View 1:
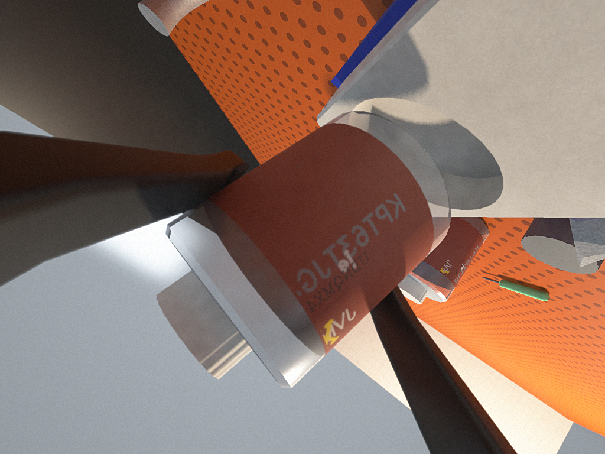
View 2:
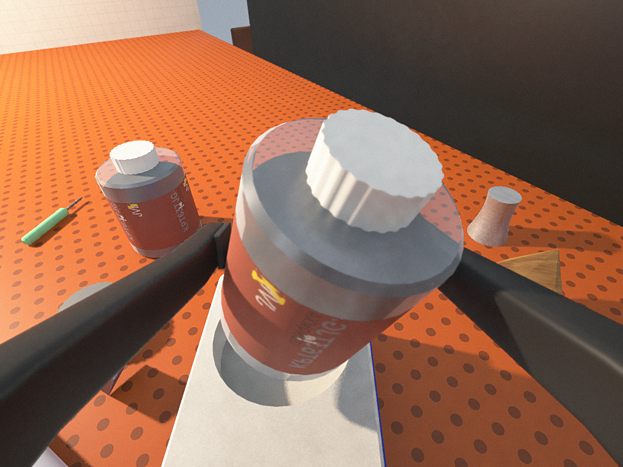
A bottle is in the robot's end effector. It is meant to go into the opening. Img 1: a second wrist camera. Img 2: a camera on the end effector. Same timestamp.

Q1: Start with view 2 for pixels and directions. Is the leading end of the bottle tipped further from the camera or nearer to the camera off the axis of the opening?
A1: Further

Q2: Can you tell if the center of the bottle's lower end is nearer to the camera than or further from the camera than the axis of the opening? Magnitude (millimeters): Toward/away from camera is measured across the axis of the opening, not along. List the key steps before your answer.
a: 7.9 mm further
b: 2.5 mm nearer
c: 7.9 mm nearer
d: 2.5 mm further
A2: View 2: leading end at (292, 306), opening at (283, 333)
View 1: leading end at (380, 184), opening at (416, 160)
Let g be the gap along the axis, d the offset away from view 2's camera, and s the offset to the right in view 2
s ≈ 5.5 mm
In view 2 it looks 10.0 mm out along the axis: 0.52 g + 0.85 d - 0.03 s = 10.0
In view 1 it looks 14.2 mm out along the axis: 0.88 g + 0.46 d - 0.1 s = 14.2
Solving: g = 15.5 mm, d = 2.5 mm
=> d
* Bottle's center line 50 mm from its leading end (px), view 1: (280, 263)
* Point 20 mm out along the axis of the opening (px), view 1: (387, 201)
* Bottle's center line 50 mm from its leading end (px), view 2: (332, 238)
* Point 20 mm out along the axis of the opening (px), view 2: (279, 306)
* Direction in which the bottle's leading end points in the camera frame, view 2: [-0.29, 0.60, 0.75]
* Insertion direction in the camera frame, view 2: [0.02, 0.75, 0.67]
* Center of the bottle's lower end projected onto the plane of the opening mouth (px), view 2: (294, 326)
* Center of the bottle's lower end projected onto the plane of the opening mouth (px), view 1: (402, 154)

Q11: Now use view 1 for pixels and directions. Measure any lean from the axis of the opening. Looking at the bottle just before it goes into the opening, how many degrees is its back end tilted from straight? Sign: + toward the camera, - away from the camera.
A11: +15°

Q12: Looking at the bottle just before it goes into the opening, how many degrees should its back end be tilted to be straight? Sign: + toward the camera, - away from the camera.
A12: -15°
